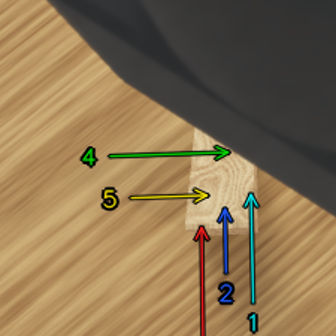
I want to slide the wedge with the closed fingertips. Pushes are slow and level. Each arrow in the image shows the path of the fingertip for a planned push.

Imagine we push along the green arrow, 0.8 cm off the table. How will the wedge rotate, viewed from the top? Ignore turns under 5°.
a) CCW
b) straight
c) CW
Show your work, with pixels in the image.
The push goes from (109, 156) to (228, 152).
In the image, it goes mostly right.
The center of mass is at (224, 193).
The push's line passes above the center of mass.
Pushing right, above the center of mass, turns it clockwise.
Answer: c
